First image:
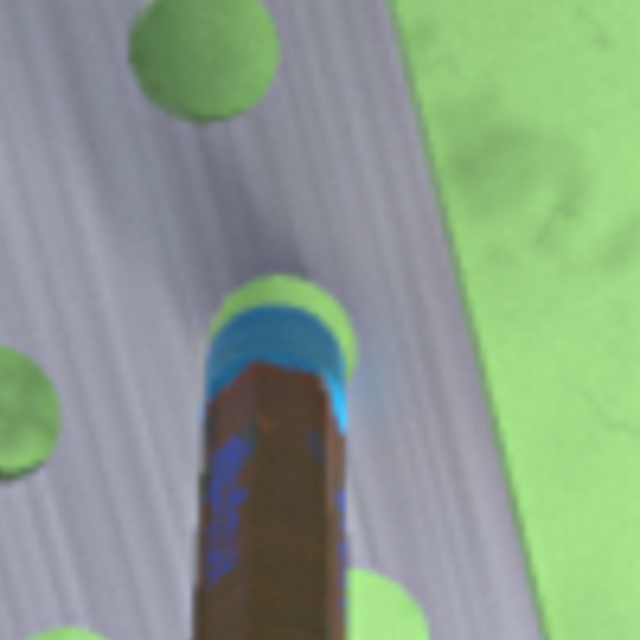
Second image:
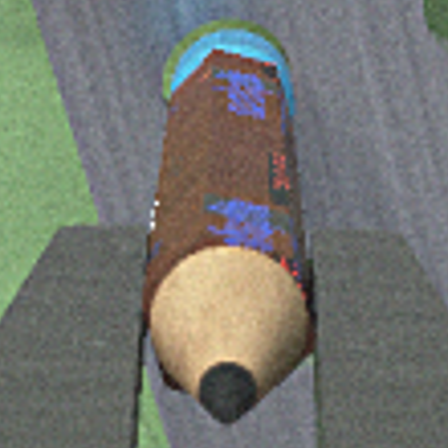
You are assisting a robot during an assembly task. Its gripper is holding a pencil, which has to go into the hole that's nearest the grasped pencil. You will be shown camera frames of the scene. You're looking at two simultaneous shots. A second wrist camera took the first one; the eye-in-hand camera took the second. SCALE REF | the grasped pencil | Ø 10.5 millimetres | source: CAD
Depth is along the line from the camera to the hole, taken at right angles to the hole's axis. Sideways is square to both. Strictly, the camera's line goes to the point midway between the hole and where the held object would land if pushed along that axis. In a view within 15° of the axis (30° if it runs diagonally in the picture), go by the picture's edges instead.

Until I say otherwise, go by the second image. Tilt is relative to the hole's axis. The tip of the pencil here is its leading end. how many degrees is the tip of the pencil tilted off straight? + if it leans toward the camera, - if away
-15.6°

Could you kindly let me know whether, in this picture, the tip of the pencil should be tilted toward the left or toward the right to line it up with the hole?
The tip should be tilted toward the left.

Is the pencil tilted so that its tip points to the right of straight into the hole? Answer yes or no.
yes

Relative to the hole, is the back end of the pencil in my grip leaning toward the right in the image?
No
